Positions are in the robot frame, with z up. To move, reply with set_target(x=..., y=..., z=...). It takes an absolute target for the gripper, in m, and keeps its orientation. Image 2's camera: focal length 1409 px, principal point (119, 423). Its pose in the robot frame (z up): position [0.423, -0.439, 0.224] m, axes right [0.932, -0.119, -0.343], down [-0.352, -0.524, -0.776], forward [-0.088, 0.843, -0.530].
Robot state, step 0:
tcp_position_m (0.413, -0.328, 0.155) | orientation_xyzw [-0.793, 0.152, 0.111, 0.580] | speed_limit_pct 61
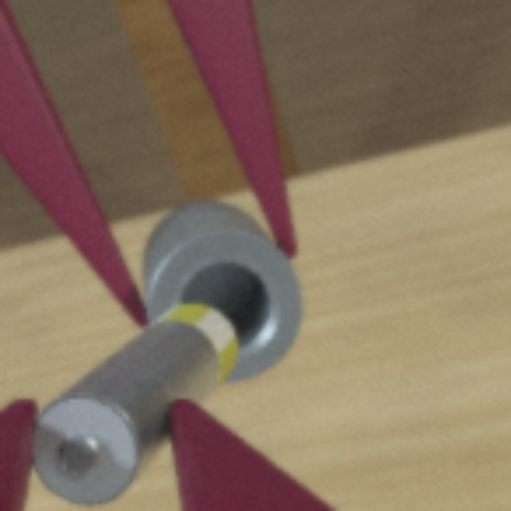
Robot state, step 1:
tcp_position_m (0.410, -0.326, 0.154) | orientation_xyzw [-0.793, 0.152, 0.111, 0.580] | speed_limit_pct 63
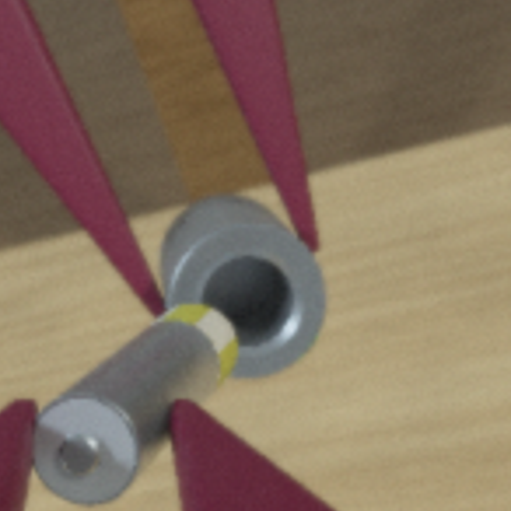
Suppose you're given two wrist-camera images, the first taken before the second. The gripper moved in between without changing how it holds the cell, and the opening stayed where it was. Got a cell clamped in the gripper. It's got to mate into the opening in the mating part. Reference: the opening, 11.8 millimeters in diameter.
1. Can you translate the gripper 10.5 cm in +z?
set_target(x=0.410, y=-0.326, z=0.259)
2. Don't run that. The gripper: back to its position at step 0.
set_target(x=0.413, y=-0.328, z=0.155)
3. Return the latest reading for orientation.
[-0.793, 0.152, 0.111, 0.580]
